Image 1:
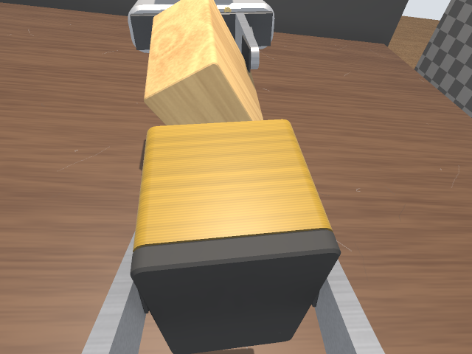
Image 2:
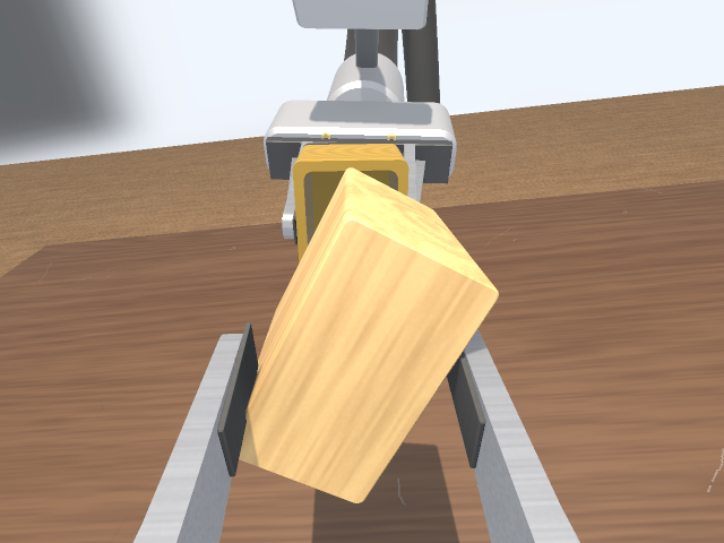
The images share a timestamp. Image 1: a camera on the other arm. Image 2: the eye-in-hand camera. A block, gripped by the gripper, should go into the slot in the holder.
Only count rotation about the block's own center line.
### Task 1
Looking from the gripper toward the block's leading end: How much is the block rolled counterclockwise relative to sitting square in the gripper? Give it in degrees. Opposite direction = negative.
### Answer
-28
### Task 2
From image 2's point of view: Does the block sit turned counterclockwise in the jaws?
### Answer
no
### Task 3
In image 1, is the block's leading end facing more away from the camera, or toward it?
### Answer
toward
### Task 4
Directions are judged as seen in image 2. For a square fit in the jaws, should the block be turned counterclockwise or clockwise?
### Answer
counterclockwise
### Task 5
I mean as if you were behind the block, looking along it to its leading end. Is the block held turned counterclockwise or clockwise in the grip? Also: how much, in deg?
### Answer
clockwise, 28°
